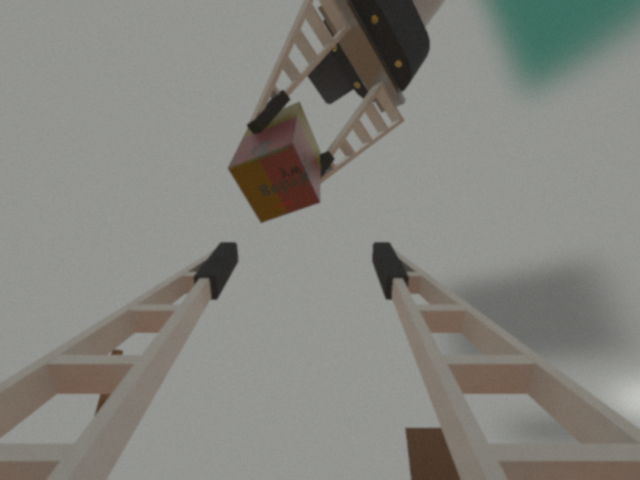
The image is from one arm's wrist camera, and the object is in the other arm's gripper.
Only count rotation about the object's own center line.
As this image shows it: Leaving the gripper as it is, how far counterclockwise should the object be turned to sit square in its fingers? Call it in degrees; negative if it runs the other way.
14

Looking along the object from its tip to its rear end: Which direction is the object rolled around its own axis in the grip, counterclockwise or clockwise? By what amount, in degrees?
Clockwise, 14°

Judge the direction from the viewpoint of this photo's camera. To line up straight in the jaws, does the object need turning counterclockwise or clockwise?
Counterclockwise
